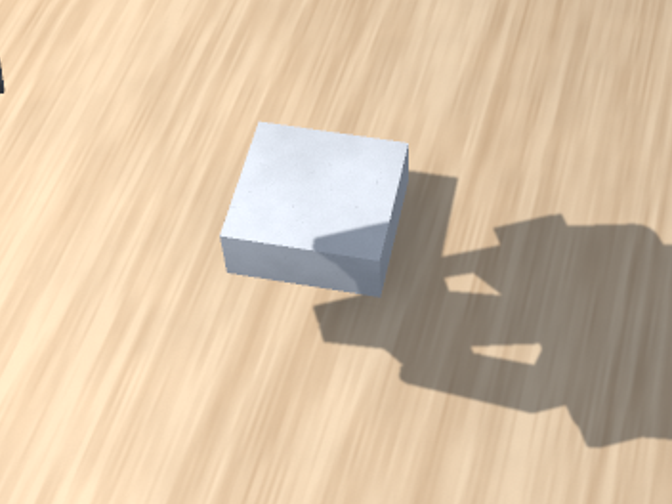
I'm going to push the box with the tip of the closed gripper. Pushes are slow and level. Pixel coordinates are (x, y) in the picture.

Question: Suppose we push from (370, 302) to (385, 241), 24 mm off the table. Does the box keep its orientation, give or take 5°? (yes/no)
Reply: no
